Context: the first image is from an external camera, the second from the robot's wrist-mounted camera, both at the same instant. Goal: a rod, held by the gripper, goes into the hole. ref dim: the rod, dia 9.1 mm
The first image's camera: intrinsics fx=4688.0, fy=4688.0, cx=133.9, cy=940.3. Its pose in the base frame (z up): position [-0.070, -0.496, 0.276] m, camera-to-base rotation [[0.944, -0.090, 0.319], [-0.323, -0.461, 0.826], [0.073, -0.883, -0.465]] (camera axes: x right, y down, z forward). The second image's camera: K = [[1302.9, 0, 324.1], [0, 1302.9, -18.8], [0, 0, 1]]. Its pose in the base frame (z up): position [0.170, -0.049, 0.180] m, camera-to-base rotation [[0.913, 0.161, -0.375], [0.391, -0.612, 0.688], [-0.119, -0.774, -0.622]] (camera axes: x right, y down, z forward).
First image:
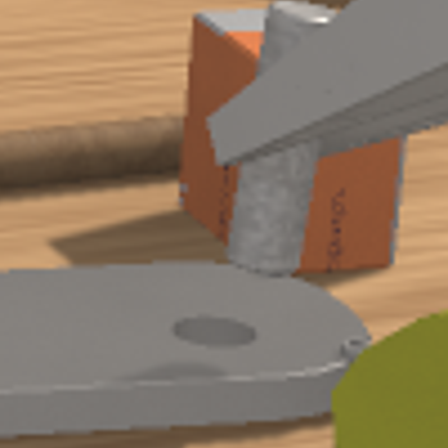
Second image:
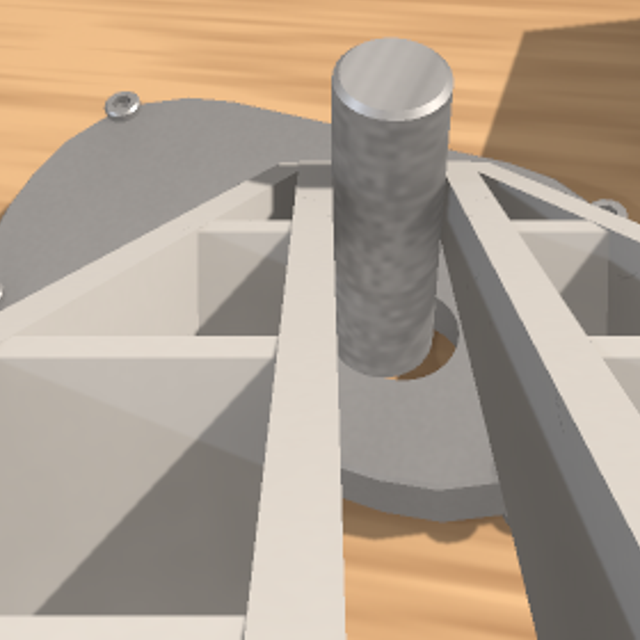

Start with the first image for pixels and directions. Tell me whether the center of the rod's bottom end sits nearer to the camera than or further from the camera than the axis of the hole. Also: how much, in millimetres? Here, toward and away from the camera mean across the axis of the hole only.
nearer, 7 mm
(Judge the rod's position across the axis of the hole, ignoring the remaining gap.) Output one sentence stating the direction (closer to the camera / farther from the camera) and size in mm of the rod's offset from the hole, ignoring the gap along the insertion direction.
The rod is 7 mm closer to the camera.
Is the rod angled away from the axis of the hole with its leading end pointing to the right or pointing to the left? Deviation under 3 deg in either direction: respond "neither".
left
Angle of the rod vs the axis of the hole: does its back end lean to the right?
yes
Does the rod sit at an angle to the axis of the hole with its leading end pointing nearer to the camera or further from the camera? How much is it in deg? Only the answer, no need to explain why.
nearer, 5 deg
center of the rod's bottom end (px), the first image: (261, 264)
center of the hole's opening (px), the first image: (214, 331)
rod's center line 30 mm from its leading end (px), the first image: (302, 24)
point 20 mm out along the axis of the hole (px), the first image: (227, 179)
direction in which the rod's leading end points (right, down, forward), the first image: [-0.15, 0.91, 0.38]
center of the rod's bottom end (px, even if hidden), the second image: (381, 337)
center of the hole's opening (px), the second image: (405, 333)
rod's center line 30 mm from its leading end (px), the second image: (392, 92)
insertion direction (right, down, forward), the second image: [0.12, 0.77, 0.62]
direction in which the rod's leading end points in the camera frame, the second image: [0.00, 0.79, 0.62]
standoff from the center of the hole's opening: 12 mm
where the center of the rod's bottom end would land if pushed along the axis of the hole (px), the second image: (392, 413)
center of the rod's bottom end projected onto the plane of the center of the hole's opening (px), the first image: (253, 356)
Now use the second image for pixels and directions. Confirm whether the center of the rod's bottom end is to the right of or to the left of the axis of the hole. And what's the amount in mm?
left, 2 mm
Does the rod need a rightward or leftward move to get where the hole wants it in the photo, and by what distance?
Rightward, 2 mm
